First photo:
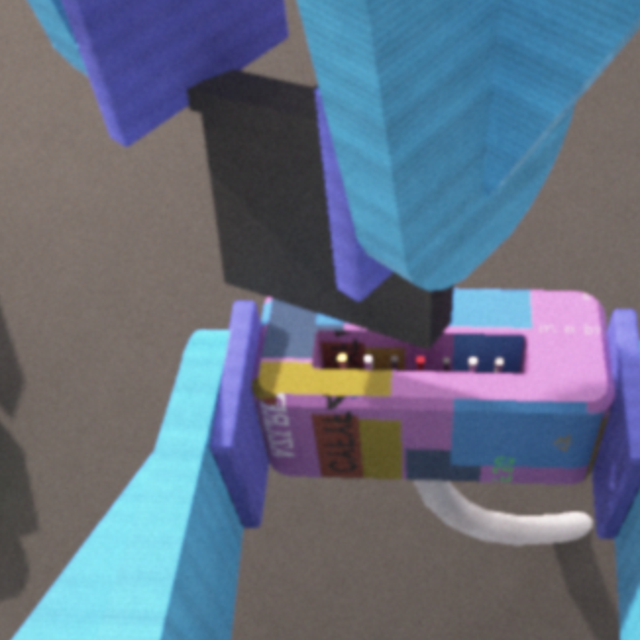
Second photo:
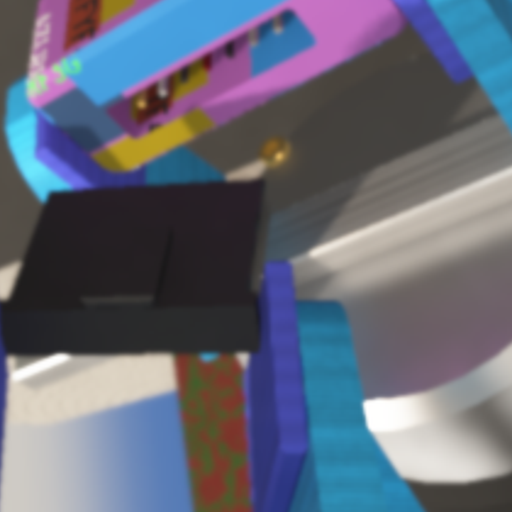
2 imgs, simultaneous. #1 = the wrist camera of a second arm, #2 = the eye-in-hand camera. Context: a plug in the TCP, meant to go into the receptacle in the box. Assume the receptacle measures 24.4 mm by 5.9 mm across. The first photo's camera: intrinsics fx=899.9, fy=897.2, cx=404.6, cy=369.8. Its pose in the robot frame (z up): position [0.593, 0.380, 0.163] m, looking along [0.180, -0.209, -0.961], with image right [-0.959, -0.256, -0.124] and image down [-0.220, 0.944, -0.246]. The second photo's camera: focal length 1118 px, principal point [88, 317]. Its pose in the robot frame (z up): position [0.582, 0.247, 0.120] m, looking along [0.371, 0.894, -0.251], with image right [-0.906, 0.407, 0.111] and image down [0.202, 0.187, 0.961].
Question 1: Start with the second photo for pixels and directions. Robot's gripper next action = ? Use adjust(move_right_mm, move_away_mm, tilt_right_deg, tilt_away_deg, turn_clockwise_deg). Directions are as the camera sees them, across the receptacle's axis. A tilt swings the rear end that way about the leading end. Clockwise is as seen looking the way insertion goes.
adjust(5.1, -7.7, 7, 11, -26)

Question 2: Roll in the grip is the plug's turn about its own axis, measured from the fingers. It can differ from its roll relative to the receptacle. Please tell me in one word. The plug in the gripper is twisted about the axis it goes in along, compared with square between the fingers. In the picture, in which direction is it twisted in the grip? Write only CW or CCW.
CCW

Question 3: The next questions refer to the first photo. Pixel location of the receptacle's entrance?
[420, 351]

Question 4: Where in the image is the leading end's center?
[335, 302]

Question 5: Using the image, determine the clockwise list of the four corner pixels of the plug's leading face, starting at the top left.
[222, 284], [253, 259], [454, 322], [429, 352]

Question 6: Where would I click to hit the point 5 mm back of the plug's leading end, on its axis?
[333, 261]

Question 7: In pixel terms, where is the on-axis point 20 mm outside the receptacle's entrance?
[421, 220]

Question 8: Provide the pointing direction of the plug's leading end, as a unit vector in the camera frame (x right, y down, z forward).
[-0.01, 0.77, 0.63]

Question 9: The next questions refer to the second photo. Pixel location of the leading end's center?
[157, 203]

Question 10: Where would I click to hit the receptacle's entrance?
[207, 78]

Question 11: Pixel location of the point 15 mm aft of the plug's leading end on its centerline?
[134, 293]

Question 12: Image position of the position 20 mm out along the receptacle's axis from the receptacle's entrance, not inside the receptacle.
[206, 215]

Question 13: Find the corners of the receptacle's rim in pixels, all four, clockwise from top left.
[103, 110], [290, 6], [319, 43], [134, 140]

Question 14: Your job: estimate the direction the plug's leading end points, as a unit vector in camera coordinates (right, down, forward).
[0.20, -0.66, 0.72]

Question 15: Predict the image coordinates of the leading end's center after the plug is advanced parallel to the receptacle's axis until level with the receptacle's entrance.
[160, 129]

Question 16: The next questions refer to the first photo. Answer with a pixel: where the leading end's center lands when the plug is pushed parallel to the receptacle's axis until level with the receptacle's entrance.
[342, 371]
